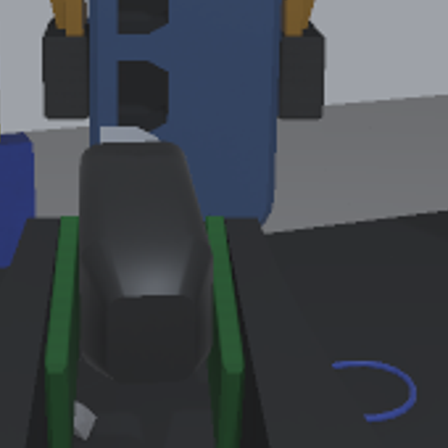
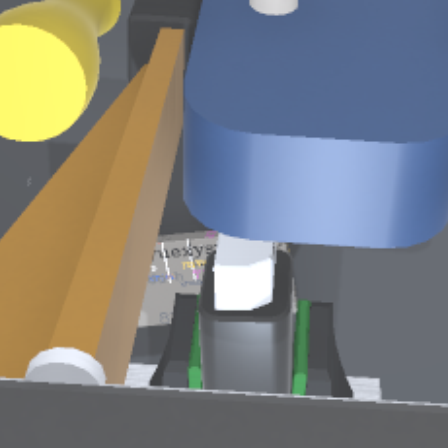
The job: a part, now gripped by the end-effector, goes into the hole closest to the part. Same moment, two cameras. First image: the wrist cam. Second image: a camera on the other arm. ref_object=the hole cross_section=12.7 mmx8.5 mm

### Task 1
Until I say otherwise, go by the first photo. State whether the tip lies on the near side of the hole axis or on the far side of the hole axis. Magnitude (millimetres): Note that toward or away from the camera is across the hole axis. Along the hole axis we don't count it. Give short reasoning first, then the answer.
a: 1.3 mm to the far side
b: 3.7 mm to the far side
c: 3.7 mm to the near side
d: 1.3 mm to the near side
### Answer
The first photo: tip at [129, 166], hole at [142, 97]
The second photo: tip at [245, 236], hole at [267, 105]
Let g be the gap along the axis, d the offset away from the first photo's camera, and s the offset to the right in the first photo
s ≈ -2.2 mm
In the first photo it looks 9.6 mm out along the axis: 0.34 g + 0.94 d + 0.02 s = 9.6
In the second photo it looks 19.3 mm out along the axis: 0.81 g - 0.59 d + 0.02 s = 19.3
Solving: g = 24.8 mm, d = 1.3 mm
Answer: a

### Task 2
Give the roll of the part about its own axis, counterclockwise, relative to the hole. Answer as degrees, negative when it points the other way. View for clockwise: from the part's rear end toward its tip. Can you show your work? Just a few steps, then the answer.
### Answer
Across its tip, its midline runs from [100, 167] to [158, 166]
Matched to the hole, that would run from [100, 167] to [158, 166]
So it's rolled about 0°
Answer: 0

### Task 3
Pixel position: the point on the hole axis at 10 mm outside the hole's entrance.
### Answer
[143, 119]

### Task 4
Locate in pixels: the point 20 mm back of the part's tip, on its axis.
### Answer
[138, 237]

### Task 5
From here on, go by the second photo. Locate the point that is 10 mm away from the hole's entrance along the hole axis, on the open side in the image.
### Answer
[264, 163]

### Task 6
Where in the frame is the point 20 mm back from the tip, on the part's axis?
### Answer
[248, 333]

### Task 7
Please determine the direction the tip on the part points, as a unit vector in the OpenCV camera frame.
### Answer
[0.02, -0.88, -0.48]

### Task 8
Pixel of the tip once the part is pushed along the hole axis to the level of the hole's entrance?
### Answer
[252, 98]

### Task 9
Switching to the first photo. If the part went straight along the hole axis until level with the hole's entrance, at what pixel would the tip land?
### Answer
[129, 104]

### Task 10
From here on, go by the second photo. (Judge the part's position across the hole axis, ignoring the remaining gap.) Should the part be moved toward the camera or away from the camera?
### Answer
toward the camera

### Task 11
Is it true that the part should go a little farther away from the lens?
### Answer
No
